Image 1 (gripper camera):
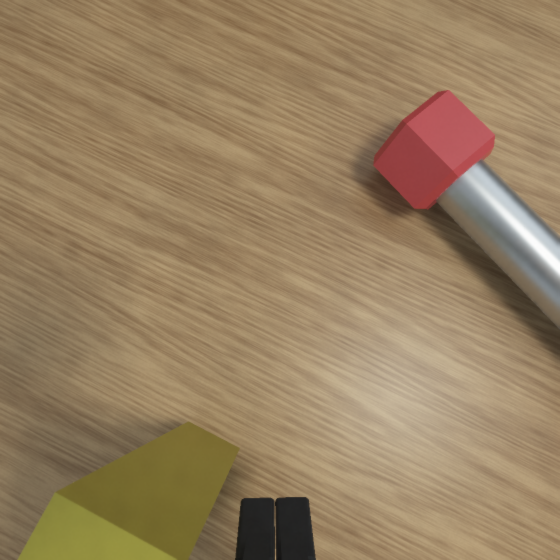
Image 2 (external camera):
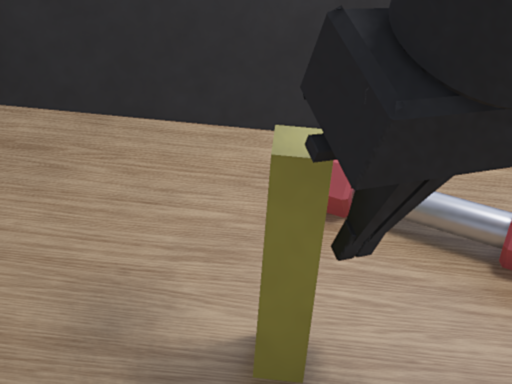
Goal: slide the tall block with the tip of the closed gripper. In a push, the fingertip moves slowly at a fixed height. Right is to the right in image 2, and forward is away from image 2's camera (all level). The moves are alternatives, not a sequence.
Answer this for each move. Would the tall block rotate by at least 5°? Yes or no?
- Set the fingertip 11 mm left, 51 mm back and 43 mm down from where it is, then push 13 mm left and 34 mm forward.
Yes
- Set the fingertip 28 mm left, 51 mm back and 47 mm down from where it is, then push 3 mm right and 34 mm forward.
Yes
